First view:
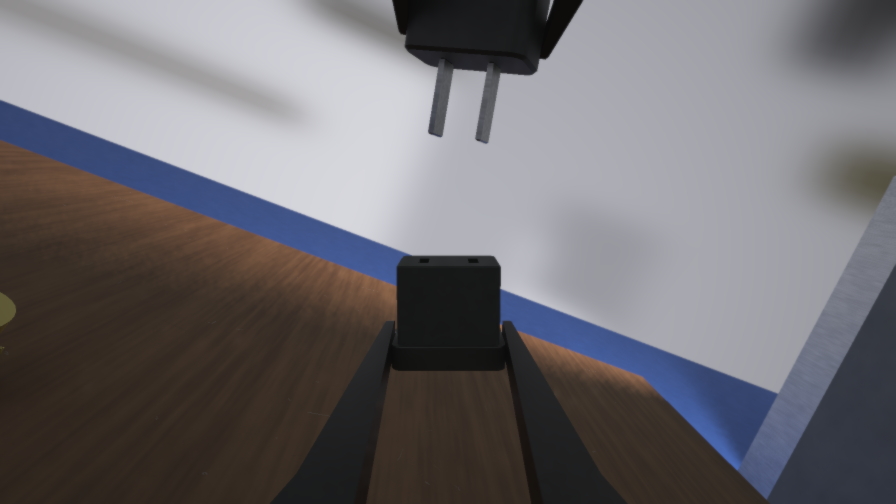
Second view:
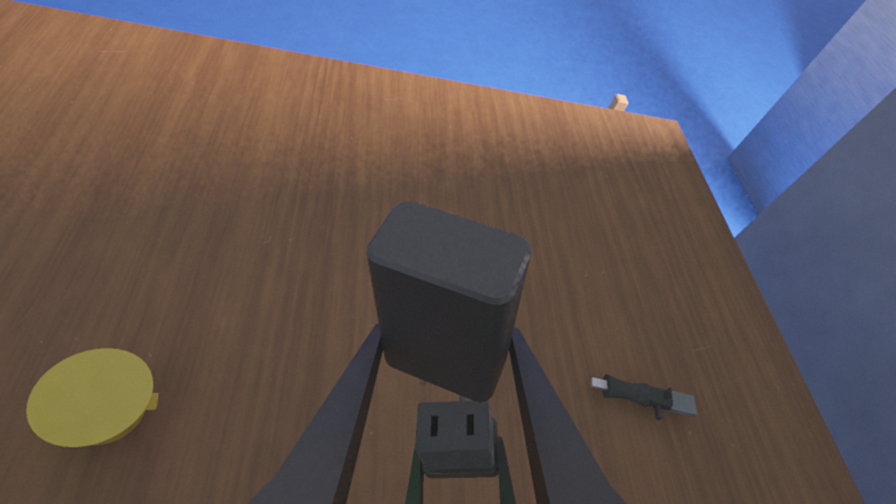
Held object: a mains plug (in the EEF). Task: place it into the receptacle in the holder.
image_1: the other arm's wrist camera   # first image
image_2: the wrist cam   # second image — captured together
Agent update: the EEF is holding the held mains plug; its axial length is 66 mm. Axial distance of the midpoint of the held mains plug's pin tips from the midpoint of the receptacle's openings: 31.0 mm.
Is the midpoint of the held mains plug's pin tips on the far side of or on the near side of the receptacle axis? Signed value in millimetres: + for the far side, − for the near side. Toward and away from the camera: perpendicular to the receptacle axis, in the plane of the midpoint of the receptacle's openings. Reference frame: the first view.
0.6
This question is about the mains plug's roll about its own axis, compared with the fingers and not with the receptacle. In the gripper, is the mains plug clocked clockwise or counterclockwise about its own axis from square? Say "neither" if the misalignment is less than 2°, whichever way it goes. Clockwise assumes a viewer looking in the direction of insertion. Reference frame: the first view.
clockwise
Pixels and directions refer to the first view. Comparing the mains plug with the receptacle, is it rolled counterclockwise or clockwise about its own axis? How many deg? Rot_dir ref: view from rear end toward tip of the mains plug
clockwise, 21°
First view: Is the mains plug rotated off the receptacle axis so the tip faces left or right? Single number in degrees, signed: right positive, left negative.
-10
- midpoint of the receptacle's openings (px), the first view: [448, 260]
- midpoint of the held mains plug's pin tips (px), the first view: [457, 139]
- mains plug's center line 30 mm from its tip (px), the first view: [478, 15]
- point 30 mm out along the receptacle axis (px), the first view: [448, 142]
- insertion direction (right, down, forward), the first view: [0.00, 0.99, 0.13]
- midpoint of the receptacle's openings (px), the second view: [452, 425]
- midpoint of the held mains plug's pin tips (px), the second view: [445, 385]
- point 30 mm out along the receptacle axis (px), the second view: [438, 388]
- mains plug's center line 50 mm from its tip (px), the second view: [448, 291]
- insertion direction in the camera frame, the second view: [0.15, 0.63, 0.76]
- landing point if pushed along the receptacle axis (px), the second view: [458, 423]
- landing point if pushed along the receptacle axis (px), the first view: [457, 260]
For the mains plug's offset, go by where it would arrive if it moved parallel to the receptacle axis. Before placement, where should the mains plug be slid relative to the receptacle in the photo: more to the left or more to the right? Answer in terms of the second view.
It should be slid more to the left.
